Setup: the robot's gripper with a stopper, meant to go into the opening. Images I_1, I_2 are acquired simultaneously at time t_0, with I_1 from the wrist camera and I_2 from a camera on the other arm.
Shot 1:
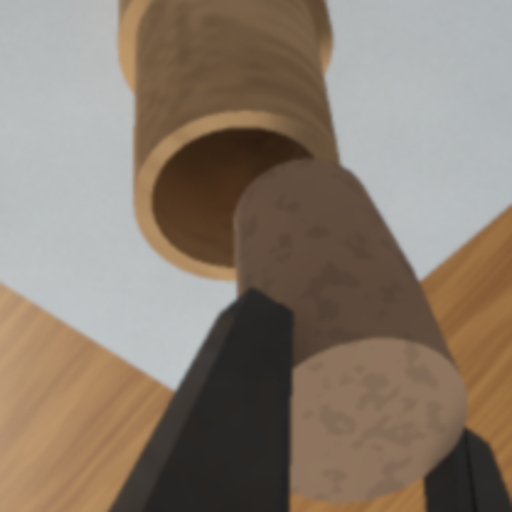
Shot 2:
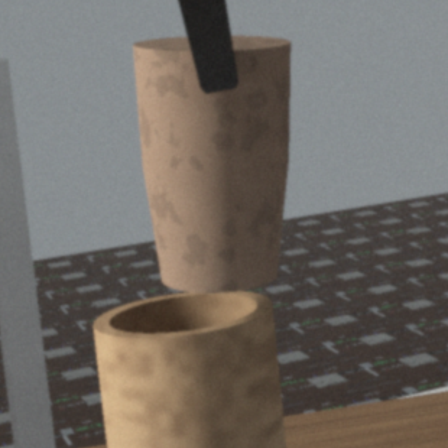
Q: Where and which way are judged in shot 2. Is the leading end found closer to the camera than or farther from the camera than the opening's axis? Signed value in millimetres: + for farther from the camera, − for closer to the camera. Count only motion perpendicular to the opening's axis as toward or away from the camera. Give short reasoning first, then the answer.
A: Shot 2: leading end at (219, 276), opening at (183, 312)
Shot 1: leading end at (302, 215), opening at (239, 199)
Let g be the gap along the axis, d the offset away from shot 2's camera, and s the offset to the right in shot 2
s ≈ 4.8 mm
In shot 2 it looks 3.7 mm out along the axis: 0.97 g + 0.24 d = 3.7
In shot 1 it looks 6.1 mm across the axis (right is positive): -0.73 d + 0.68 s = 6.1
Solving: g = 4.8 mm, d = -3.9 mm
So: -3.9
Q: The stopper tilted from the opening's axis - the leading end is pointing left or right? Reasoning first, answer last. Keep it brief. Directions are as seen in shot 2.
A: Leading end at (219, 276)
20 mm back along its center line: (214, 113)
If it were straight, that would be at (203, 112)
The difference has a component of 11.5 px right
At about 8.53 px/mm, that's 11.5 / 8.53 = 1.3 mm
Its tail end leans asin(1.3 / 20) = 4° that way, so its leading end points left
So: Left
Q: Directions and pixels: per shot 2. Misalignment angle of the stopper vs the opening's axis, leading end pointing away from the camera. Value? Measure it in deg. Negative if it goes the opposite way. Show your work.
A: Leading end at (219, 276)
20 mm back along its center line: (214, 113)
If it were straight, that would be at (203, 112)
The difference has a component of 0.9 px closer to the camera
At about 0.8 px/mm, that's 0.9 / 0.8 = 1.1 mm
Its tail end leans asin(1.1 / 20) = 3° that way, so its leading end points farther from the camera
So: 3
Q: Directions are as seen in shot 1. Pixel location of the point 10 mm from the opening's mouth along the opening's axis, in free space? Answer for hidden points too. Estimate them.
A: (245, 263)
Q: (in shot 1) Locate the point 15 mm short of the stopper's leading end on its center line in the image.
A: (331, 316)
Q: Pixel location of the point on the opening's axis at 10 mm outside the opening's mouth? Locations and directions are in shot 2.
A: (175, 233)
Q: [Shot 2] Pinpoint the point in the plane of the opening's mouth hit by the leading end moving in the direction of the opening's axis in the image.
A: (223, 315)
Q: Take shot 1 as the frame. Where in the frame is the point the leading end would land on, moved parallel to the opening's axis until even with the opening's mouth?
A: (297, 186)
